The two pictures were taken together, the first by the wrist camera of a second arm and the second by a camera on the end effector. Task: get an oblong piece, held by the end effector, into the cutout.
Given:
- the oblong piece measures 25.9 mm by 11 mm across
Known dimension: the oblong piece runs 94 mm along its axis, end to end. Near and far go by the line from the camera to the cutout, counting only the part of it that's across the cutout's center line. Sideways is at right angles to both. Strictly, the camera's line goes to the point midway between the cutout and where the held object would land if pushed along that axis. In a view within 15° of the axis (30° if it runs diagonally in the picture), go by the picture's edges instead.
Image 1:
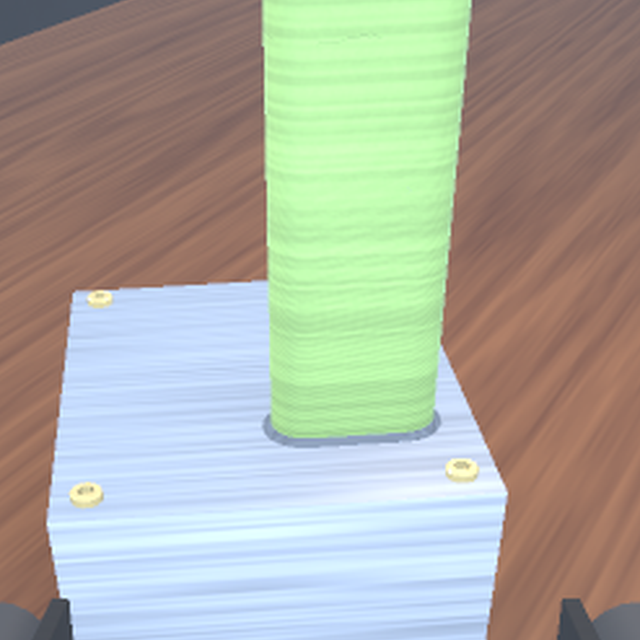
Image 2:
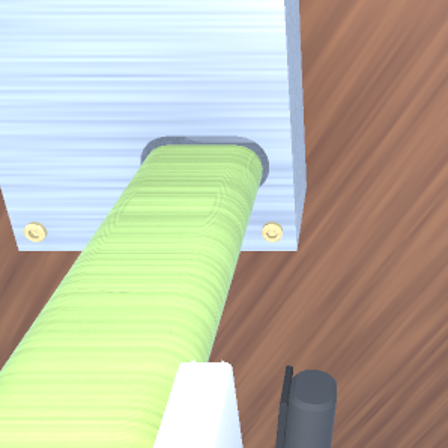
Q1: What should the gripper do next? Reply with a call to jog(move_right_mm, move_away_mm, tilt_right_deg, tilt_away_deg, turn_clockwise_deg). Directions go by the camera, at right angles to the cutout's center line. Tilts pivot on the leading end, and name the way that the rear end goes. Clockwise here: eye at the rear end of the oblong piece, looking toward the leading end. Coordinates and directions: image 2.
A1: jog(-0.1, -0.3, 0, 0, 0)
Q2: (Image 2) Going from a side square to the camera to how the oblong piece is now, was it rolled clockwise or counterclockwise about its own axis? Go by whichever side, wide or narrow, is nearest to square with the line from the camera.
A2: counterclockwise
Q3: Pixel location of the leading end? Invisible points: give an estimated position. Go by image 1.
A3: (352, 417)
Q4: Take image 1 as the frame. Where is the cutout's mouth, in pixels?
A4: (351, 422)
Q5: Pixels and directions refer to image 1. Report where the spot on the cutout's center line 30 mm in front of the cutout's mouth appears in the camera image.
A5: (358, 237)
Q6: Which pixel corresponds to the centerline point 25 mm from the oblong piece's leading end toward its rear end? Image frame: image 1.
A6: (357, 265)
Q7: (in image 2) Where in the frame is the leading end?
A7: (204, 168)
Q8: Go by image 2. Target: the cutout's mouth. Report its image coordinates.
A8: (205, 165)
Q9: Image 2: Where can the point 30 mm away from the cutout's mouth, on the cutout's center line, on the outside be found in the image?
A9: (173, 231)
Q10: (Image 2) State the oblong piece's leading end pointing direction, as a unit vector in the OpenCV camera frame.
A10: [0.00, -0.50, 0.87]
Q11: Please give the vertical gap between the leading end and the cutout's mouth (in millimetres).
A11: 1.1
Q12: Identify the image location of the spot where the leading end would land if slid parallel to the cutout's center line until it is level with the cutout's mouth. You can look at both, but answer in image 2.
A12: (205, 166)
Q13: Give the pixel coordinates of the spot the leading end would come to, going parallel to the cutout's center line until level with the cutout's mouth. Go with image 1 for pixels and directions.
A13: (352, 423)
